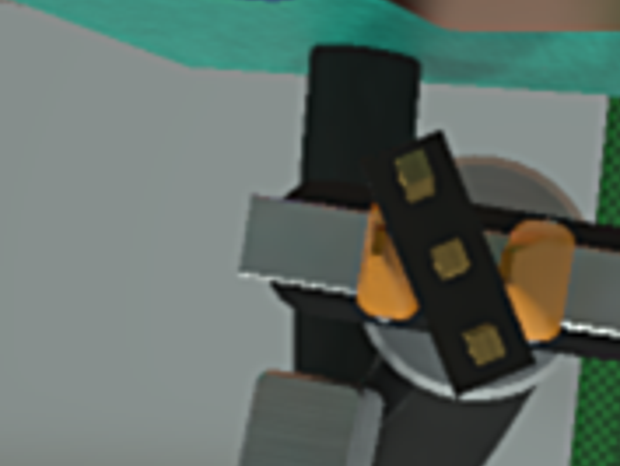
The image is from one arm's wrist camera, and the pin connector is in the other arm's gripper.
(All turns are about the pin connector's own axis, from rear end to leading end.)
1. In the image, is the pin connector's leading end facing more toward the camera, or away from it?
Toward

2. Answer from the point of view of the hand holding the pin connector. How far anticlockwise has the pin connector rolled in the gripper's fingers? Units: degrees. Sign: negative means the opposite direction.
-31

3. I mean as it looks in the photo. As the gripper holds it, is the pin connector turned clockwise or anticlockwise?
Anticlockwise

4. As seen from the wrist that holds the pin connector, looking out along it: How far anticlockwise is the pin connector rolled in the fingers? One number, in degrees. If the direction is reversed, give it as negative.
-31

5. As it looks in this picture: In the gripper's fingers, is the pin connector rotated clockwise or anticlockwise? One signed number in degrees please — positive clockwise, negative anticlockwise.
-31
